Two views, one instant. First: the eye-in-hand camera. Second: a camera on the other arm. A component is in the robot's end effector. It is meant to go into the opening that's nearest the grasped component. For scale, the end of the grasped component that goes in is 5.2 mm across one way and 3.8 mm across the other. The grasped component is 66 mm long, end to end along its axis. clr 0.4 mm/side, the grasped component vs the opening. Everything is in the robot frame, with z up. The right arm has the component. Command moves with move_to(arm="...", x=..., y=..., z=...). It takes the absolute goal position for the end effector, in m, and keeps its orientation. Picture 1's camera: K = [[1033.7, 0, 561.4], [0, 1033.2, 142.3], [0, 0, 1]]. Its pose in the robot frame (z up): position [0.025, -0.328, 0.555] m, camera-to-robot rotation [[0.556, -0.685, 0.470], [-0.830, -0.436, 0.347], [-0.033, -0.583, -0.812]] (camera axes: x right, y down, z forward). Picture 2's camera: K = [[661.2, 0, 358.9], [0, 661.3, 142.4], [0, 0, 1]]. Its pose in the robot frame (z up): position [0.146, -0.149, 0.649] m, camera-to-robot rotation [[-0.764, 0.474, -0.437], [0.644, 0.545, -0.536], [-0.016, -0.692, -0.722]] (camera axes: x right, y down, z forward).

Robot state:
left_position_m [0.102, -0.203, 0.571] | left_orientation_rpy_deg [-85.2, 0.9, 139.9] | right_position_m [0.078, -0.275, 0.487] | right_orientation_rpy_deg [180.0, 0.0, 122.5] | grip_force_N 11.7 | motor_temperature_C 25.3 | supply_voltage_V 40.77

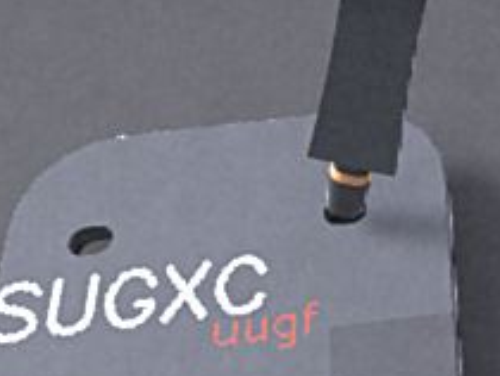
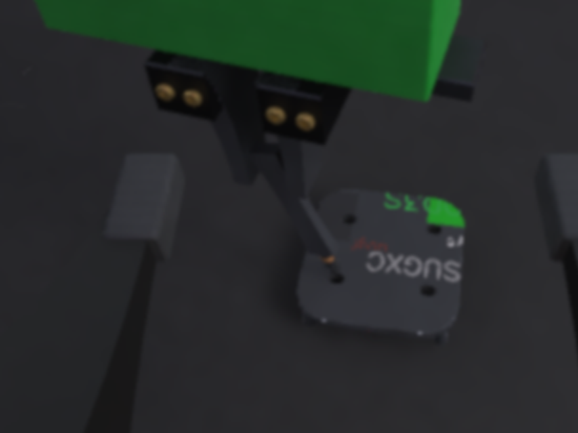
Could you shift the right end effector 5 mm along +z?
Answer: move_to(arm="right", x=0.078, y=-0.275, z=0.492)
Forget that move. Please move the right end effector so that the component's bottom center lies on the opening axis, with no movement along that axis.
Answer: move_to(arm="right", x=0.079, y=-0.274, z=0.487)
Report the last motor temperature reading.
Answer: 25.3 C
